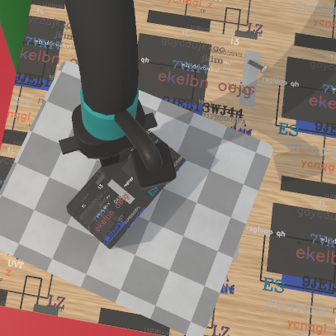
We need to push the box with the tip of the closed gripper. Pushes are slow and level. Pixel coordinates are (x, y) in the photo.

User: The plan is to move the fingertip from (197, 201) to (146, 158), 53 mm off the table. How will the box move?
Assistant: It slides, and turns counterclockwise by about 35° (seen from above).
